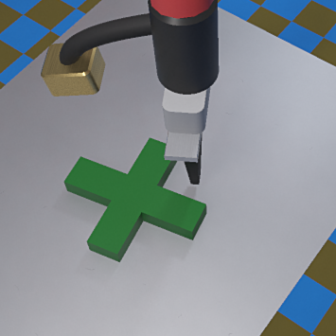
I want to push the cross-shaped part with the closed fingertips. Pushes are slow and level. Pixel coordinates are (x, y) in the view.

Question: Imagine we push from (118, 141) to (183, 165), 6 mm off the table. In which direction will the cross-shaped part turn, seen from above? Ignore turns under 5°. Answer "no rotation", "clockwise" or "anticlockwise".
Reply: clockwise
